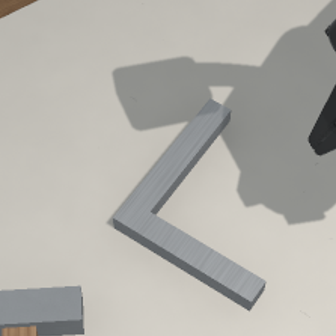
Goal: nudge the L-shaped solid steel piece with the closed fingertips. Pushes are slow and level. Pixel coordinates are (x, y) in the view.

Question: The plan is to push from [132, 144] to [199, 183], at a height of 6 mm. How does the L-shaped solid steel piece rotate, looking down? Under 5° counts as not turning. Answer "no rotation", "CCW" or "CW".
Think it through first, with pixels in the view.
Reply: In the view, it goes mostly right.
The center of mass is at [184, 206].
The push's line passes above the center of mass.
Pushing right, above the center of mass, turns it clockwise.
Answer: CW
